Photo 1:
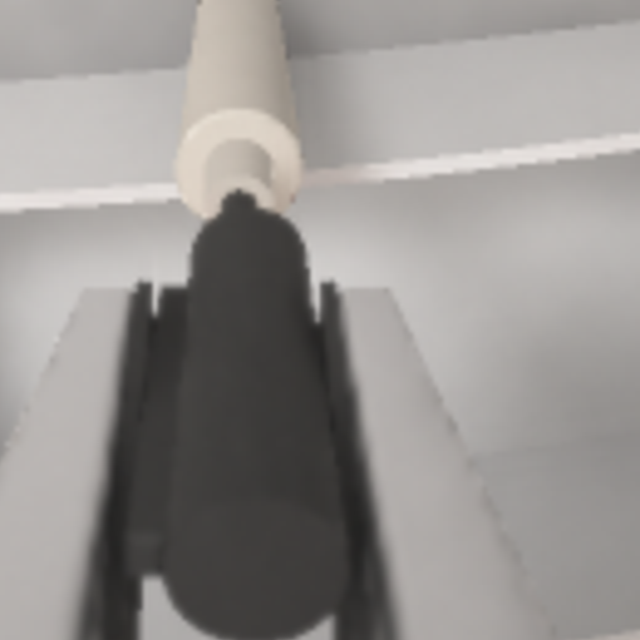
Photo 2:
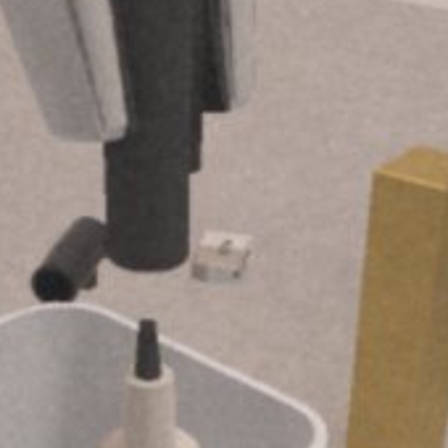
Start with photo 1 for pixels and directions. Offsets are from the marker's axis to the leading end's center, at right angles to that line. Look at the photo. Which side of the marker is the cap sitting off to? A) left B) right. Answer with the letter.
B

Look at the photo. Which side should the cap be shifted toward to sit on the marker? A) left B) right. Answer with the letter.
A

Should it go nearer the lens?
No

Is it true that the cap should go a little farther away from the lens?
Yes
